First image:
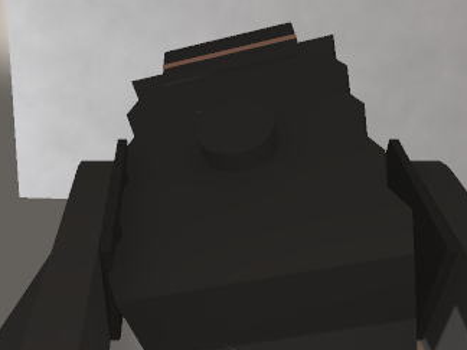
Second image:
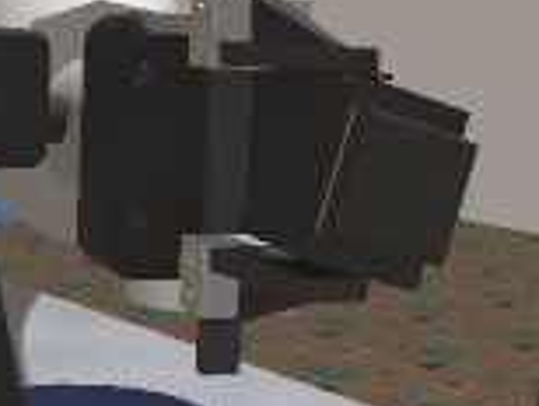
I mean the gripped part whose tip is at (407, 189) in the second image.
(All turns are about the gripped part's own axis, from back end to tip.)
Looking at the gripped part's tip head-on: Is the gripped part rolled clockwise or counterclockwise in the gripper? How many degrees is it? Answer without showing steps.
15° clockwise
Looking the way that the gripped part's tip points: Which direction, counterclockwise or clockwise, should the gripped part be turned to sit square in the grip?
clockwise
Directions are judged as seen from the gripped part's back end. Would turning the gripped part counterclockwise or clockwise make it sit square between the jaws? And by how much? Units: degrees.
15° clockwise
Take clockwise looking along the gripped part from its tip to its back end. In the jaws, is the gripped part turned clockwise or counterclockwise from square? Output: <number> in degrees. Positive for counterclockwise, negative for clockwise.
-15
